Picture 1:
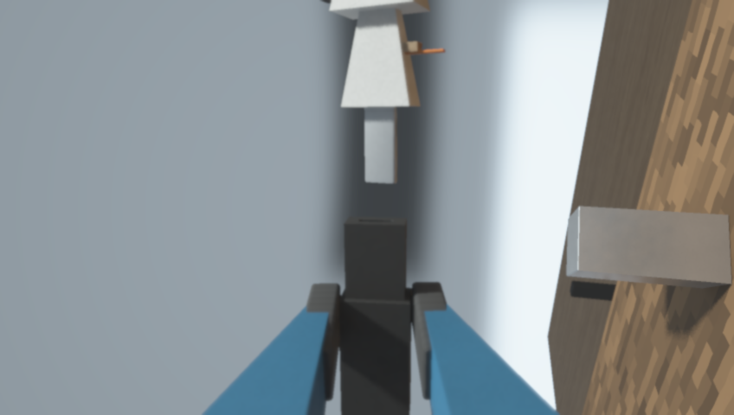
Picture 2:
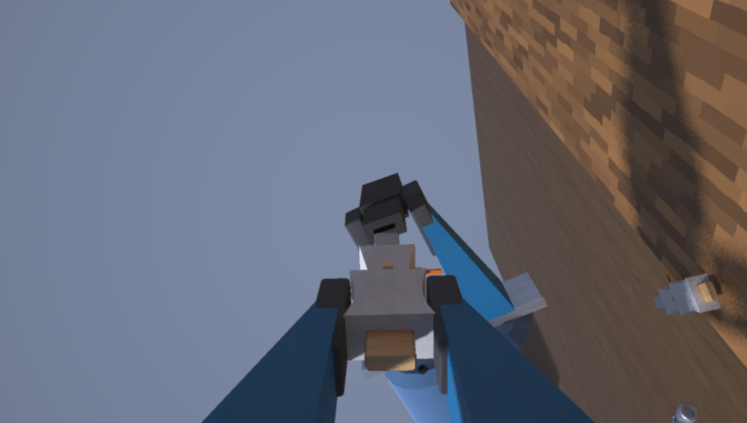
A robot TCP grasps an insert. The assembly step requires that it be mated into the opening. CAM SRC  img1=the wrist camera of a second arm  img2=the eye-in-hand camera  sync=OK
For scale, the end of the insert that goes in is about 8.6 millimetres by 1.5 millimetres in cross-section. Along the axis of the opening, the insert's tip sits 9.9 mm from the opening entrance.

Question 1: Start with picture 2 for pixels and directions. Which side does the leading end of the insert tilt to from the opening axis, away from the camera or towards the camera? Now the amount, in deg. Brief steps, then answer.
If it were straight, the insert would be seen about 21° from end-on
It's seen about 21° from end-on
Its back end leans 21 - 21 = 0°
Final answer: 0°
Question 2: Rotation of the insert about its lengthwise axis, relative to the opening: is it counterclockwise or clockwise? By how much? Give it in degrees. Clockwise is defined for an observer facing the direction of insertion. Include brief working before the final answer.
Across its leading end, its midline runs from (375, 235) to (397, 234)
Matched to the opening, that would run from (376, 238) to (397, 231)
So it's rolled about 18° clockwise
Final answer: Clockwise, 18°
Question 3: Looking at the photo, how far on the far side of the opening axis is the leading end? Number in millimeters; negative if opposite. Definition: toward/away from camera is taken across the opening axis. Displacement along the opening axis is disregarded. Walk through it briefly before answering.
Picture 2: leading end at (386, 234), opening at (384, 228)
Picture 1: leading end at (380, 182), opening at (376, 220)
Let g be the gap along the axis, d the offset away from picture 2's camera, and s the offset to the right in picture 2
s ≈ 0.8 mm
In picture 2 it looks 2.2 mm out along the axis: 0.35 g + 0.94 d - 0.01 s = 2.2
In picture 1 it looks 9.8 mm out along the axis: 0.98 g - 0.2 d - 0.09 s = 9.8
Solving: g = 9.8 mm, d = -1.3 mm
Final answer: -1.3
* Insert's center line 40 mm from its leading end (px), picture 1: (380, 16)
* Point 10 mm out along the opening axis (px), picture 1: (375, 182)
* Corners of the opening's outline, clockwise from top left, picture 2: (372, 230), (394, 222), (396, 227), (374, 234)
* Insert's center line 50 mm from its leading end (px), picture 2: (388, 304)
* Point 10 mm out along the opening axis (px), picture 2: (384, 238)
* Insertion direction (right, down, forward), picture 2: [0.02, -0.32, 0.95]
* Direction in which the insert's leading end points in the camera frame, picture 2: [0.02, -0.32, 0.95]
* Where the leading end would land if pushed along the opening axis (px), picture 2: (386, 225)
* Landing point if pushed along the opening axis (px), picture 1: (380, 219)
